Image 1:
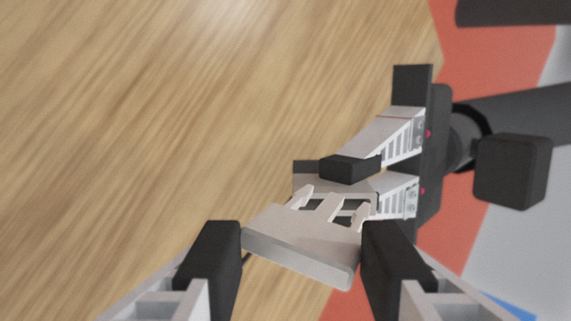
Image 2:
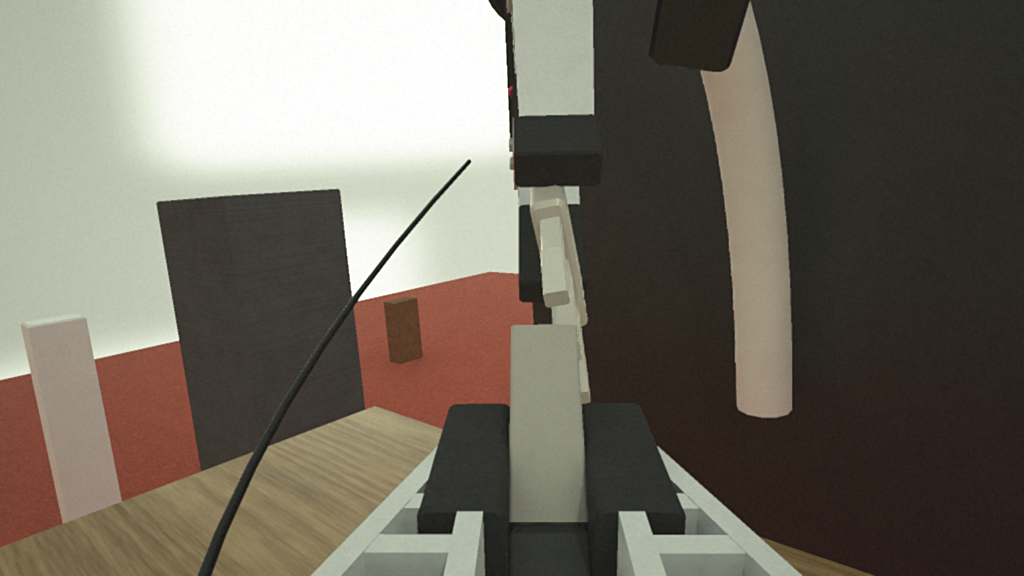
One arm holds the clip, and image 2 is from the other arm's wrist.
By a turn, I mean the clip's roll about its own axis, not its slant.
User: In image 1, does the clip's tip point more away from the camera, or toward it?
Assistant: away
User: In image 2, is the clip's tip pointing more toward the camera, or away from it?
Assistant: toward
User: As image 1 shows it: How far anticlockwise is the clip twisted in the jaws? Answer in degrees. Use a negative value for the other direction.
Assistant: -11
